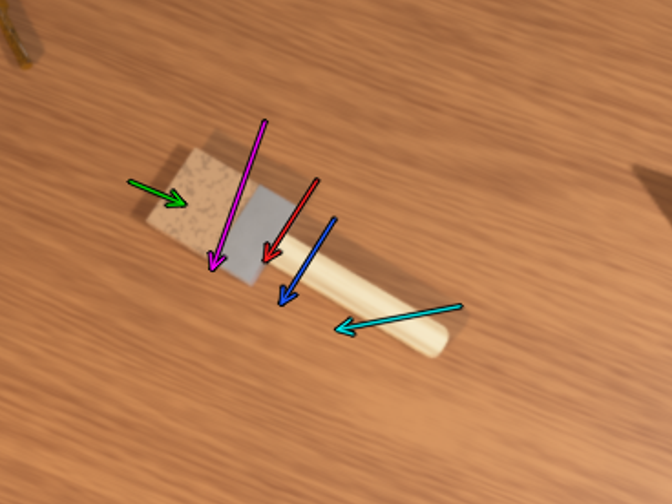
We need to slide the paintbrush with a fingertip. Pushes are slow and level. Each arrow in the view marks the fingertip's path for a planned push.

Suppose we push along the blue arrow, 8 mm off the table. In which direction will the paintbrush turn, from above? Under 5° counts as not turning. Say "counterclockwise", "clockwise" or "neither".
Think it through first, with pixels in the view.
The push goes from [334, 219] to [281, 303].
In the view, it goes mostly down.
The center of mass is at [274, 246].
The push's line passes right of the center of mass.
Pushing down, right of the center of mass, turns it clockwise.
Answer: clockwise
